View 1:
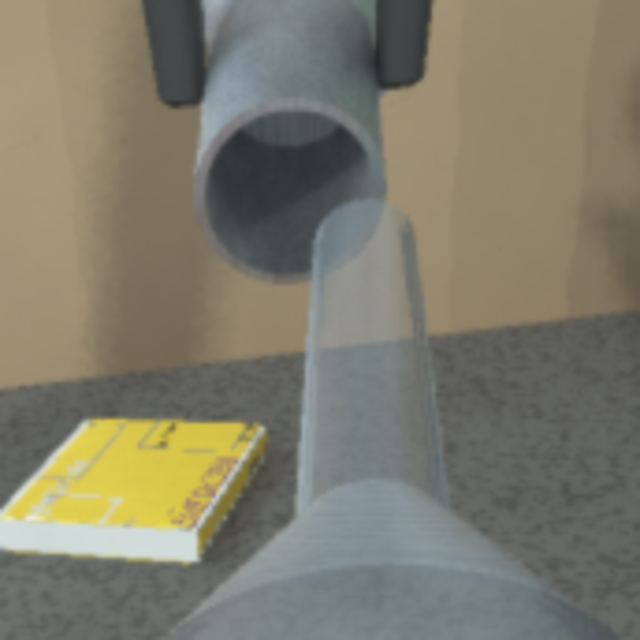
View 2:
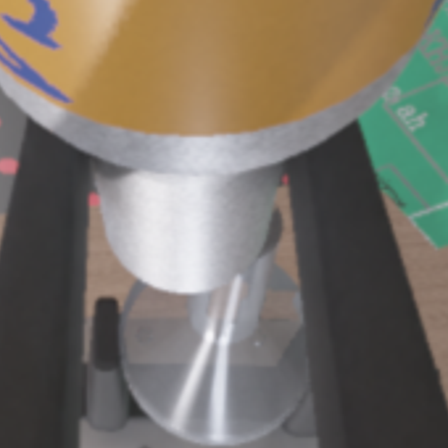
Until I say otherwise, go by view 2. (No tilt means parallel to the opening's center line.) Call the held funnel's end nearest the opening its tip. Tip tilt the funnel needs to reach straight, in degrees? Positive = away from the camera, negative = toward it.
+2°
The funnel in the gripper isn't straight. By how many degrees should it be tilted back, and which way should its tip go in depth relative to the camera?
2°, tip away from the camera
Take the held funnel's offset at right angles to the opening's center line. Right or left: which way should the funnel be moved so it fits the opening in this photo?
left
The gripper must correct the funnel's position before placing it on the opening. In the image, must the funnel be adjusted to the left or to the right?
To the left
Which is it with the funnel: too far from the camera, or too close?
Too far from the camera, 3 mm.
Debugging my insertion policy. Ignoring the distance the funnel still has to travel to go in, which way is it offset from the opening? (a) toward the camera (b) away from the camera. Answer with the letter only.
b
